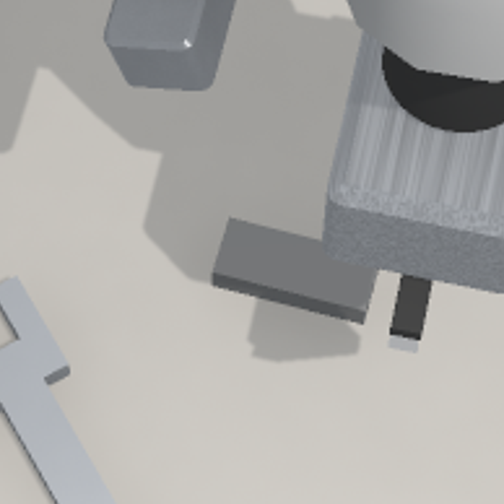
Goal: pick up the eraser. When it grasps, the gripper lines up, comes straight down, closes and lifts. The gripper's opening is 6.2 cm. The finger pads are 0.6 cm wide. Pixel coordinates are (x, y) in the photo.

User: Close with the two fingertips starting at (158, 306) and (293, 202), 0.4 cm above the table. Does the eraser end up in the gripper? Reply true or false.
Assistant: false
